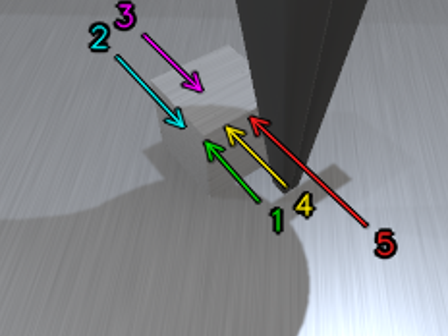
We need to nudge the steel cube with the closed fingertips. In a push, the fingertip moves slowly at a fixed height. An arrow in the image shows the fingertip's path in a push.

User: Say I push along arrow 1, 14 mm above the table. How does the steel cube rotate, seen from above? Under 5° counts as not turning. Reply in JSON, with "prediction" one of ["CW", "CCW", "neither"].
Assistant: {"prediction": "CW"}
